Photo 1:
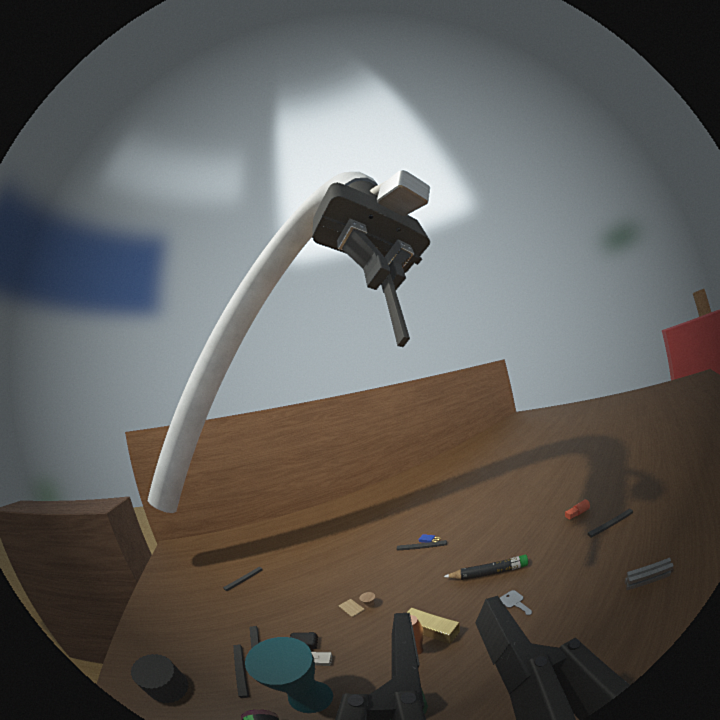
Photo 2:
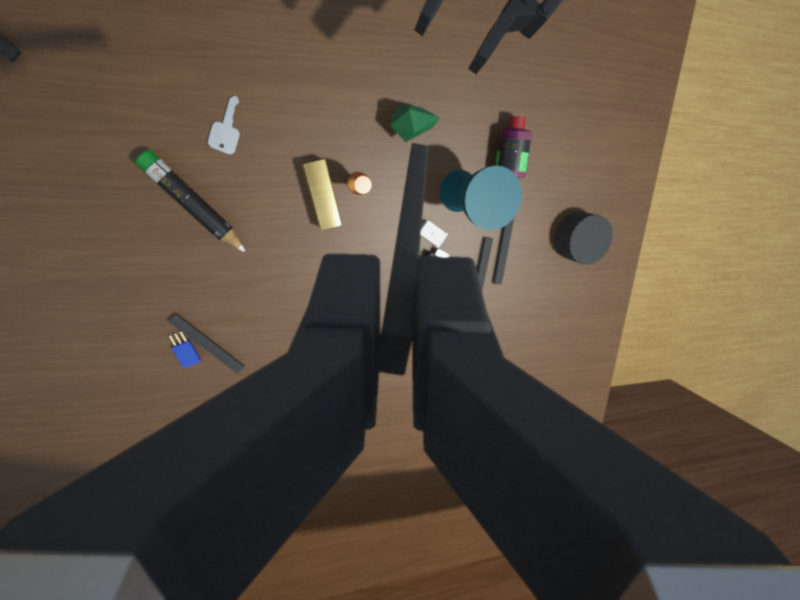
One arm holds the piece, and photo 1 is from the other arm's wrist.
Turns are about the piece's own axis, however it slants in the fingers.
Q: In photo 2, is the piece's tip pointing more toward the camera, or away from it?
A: Away
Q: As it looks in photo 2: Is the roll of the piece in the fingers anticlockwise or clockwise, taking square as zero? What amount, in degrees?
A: 6° clockwise
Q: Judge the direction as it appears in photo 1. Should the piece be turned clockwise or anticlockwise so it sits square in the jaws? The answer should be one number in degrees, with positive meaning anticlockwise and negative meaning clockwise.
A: -6
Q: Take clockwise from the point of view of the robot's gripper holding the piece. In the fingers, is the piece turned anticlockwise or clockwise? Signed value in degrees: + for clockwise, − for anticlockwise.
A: 6
